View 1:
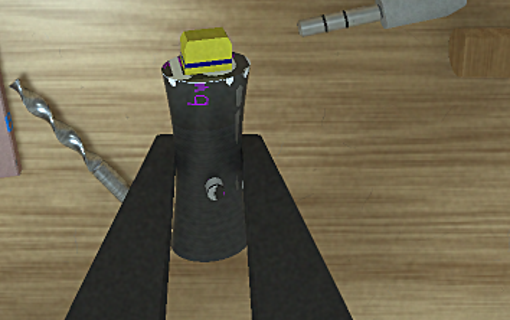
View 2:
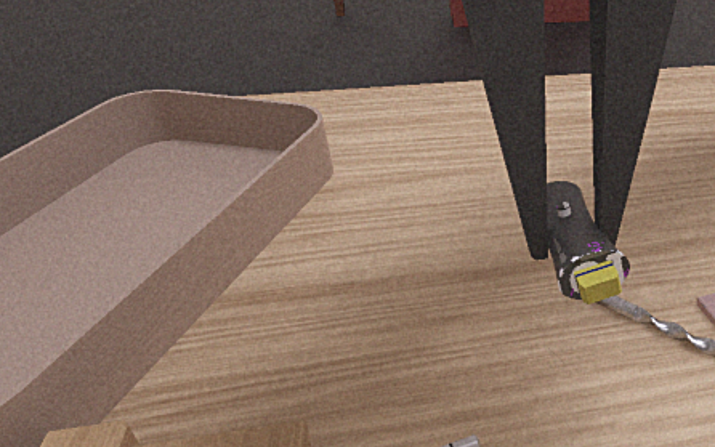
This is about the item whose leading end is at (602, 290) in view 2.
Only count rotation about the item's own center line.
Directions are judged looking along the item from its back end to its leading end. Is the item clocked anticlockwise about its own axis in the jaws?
no

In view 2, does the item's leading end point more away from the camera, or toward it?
toward

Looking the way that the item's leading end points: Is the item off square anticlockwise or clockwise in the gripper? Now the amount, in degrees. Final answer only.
11 degrees clockwise

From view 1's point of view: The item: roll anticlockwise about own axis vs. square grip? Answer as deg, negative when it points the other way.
+11
